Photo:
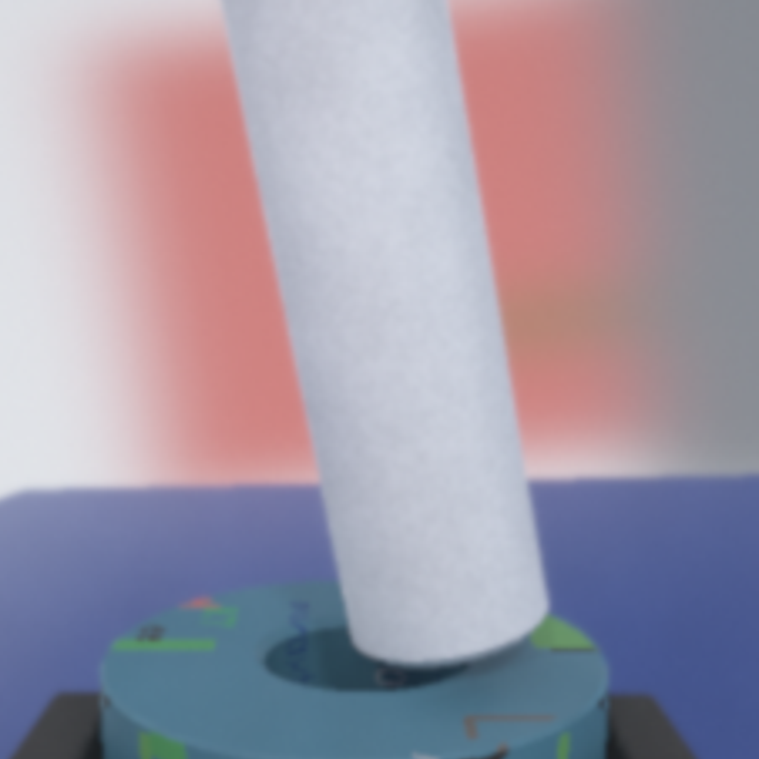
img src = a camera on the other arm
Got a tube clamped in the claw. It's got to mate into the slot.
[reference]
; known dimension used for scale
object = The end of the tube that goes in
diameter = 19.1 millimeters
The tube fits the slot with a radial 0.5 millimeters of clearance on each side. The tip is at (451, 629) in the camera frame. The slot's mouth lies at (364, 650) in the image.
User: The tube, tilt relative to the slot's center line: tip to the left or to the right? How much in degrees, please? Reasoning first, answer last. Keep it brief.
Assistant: Tip at (451, 629)
50 mm back along its center line: (352, 101)
If it were straight, that would be at (462, 91)
The difference has a component of 110.4 px to the left
At about 11.4 px/mm, that's 110.4 / 11.4 = 9.7 mm
Its rear end leans asin(9.7 / 50) = 11° that way, so its tip points to the right
=> Right, 11°
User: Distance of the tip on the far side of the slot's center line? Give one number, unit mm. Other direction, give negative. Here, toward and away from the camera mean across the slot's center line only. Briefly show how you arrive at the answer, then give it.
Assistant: Tip at (451, 629), slot at (364, 650)
Gap along the axis ≈ 3.0 mm
Pushed straight in, it lands at (450, 658)
Its miss has a component of 6.9 px nearer to the camera
Scale that way ≈ 3.6 px/mm
Offset = 6.9 / 3.6 = 1.9 mm
=> -1.9
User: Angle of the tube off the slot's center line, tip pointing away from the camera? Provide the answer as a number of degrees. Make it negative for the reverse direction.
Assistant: +2
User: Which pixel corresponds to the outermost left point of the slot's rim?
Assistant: (264, 648)
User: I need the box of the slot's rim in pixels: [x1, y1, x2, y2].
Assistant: [264, 617, 464, 688]
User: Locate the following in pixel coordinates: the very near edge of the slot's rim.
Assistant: (360, 688)
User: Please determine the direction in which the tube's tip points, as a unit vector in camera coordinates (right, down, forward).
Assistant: [0.19, 0.95, 0.24]
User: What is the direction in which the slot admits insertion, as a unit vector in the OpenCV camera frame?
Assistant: [0.00, 0.97, 0.23]
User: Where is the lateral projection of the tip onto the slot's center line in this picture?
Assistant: (364, 621)
